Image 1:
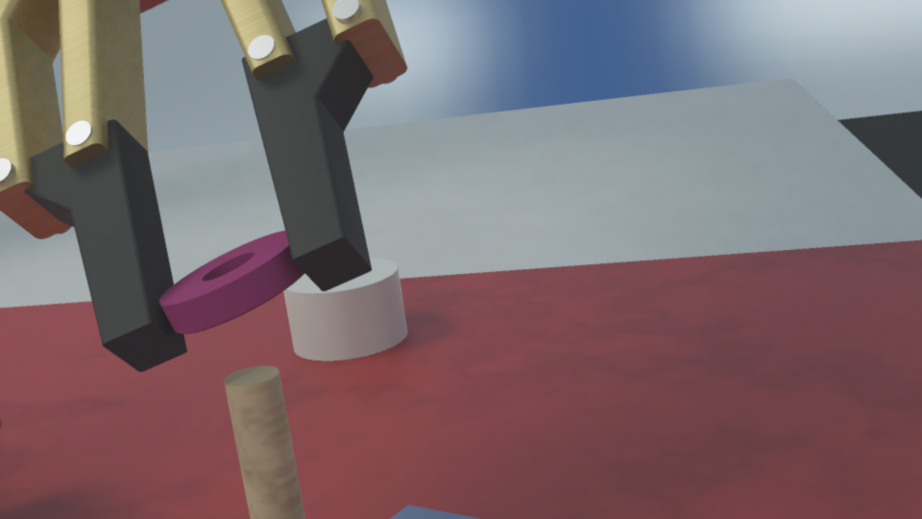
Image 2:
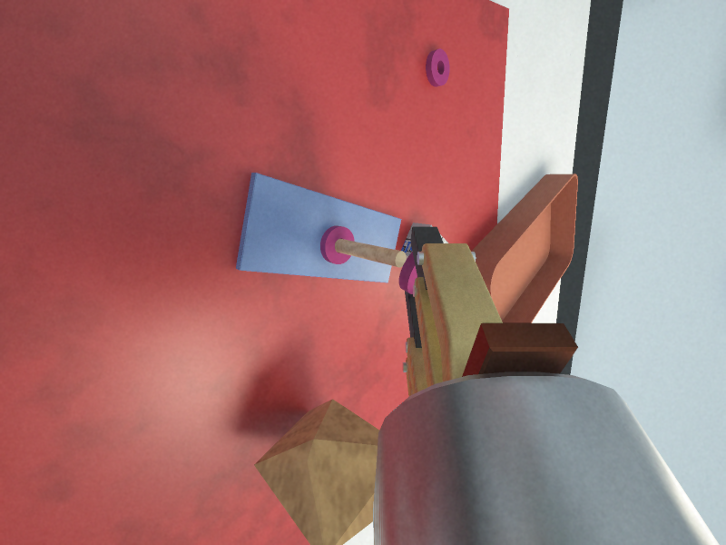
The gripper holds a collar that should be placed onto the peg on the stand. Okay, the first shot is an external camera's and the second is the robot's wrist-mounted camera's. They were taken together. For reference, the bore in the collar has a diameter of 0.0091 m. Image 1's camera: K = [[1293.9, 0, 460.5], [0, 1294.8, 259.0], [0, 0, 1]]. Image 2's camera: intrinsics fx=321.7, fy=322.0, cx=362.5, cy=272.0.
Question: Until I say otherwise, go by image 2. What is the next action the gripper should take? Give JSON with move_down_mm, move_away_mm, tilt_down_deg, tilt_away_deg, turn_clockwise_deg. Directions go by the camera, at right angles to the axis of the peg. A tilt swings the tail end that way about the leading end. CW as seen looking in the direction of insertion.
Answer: {"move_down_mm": -2.5, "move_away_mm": 3.6, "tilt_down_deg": -13, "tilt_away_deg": -11, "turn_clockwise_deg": 0}
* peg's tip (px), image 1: (251, 375)
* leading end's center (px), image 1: (244, 295)
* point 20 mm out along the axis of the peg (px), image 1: (228, 252)
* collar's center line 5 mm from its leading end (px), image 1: (229, 267)
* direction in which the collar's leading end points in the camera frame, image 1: [0.42, 0.87, 0.26]
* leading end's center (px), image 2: (413, 267)
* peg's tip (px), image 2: (400, 259)
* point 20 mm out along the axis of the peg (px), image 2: (433, 266)
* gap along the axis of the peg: 11.7 mm
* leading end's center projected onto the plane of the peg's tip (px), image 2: (395, 263)
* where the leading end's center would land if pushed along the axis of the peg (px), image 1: (256, 365)
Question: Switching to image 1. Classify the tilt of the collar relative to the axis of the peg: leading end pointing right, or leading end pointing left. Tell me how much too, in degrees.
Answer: 17° right
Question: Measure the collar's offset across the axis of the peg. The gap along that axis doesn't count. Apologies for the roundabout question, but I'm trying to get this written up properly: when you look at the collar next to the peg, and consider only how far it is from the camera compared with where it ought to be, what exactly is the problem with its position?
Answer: It's too far from the camera
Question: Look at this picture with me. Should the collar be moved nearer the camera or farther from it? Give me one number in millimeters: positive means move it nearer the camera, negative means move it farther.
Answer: +4.3 mm
